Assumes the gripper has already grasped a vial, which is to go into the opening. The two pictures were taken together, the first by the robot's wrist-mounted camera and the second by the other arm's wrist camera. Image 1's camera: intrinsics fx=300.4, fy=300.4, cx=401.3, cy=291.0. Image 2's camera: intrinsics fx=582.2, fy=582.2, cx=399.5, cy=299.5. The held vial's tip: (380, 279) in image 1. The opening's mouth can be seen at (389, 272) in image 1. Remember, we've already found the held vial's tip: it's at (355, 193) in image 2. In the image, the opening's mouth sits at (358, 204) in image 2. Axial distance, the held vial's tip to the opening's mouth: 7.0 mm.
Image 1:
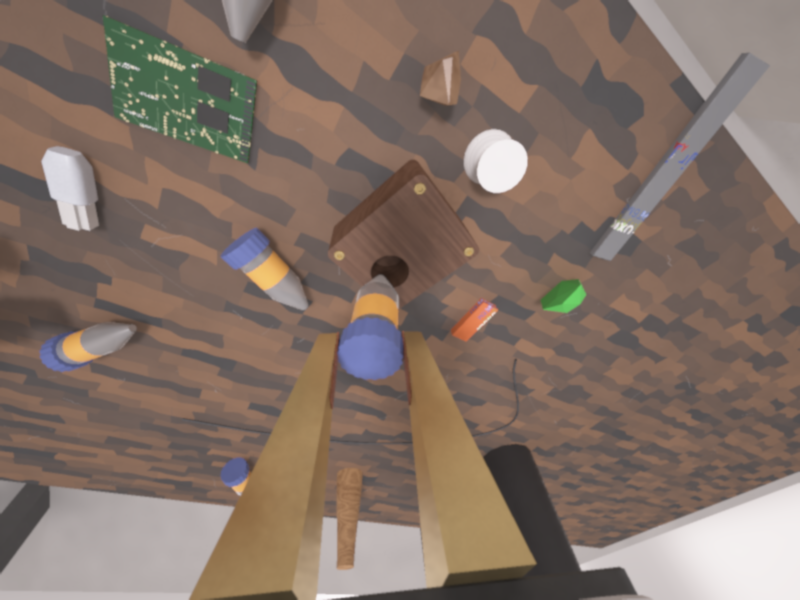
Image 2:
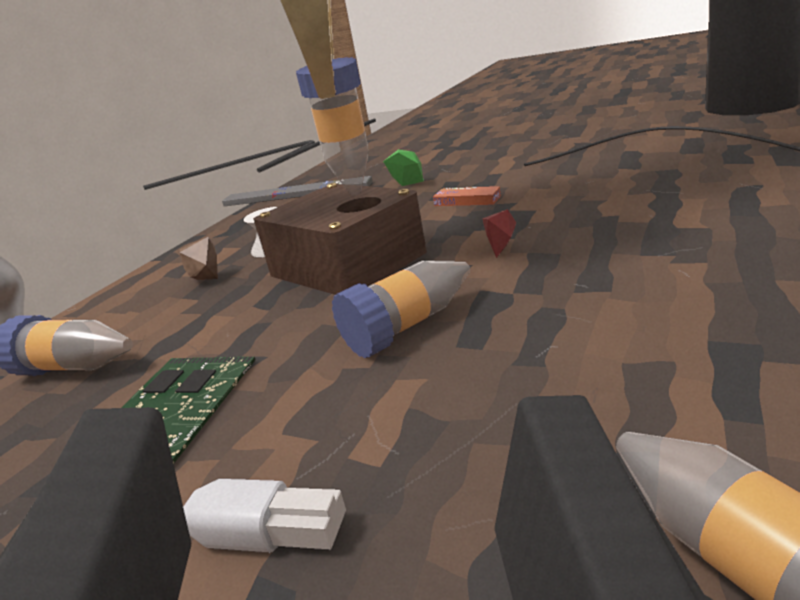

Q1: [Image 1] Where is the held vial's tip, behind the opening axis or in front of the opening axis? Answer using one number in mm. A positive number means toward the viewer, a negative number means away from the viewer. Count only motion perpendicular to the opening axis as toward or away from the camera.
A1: 0.7

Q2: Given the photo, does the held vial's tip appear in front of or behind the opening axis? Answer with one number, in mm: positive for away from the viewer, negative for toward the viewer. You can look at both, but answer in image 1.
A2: -0.7

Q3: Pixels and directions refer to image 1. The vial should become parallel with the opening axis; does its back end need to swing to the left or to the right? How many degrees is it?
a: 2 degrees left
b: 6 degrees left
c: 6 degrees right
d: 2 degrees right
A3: c

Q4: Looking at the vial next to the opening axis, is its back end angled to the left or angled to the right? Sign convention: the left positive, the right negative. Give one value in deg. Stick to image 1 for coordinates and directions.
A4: 6
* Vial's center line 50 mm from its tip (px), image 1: (371, 347)
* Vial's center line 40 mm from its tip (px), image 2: (335, 104)
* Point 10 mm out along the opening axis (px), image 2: (354, 184)
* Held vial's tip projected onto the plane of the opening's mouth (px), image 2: (358, 208)
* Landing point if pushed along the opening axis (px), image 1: (380, 272)
